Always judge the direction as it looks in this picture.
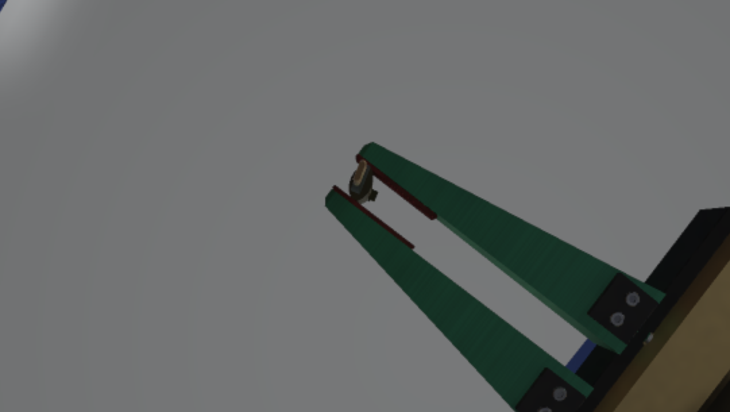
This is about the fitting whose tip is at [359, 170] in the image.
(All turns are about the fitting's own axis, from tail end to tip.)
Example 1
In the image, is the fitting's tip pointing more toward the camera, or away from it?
Toward

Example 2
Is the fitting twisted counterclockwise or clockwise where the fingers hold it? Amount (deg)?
15 degrees counterclockwise
